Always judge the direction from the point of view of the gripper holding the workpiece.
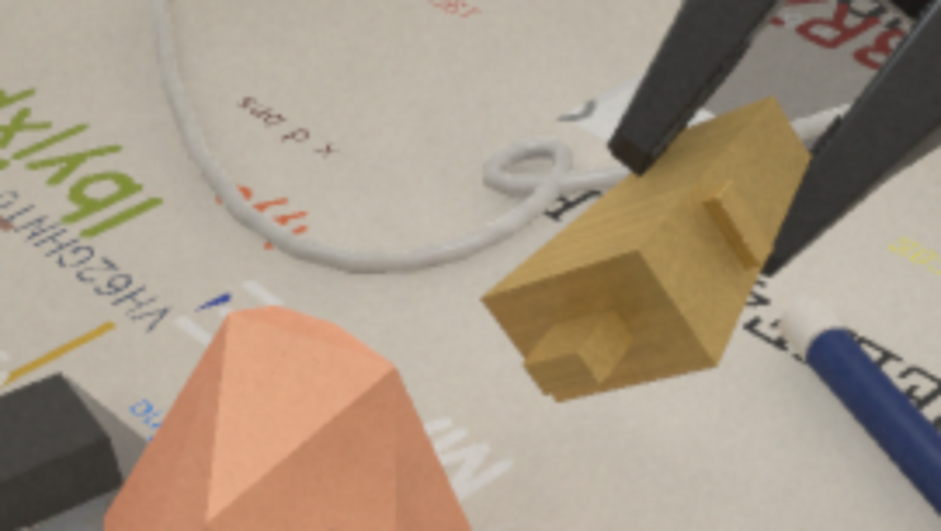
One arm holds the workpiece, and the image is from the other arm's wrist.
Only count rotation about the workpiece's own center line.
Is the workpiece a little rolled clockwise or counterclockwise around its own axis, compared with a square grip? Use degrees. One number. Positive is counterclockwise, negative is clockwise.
26
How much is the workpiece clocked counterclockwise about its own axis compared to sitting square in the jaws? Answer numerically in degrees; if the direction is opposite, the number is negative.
26
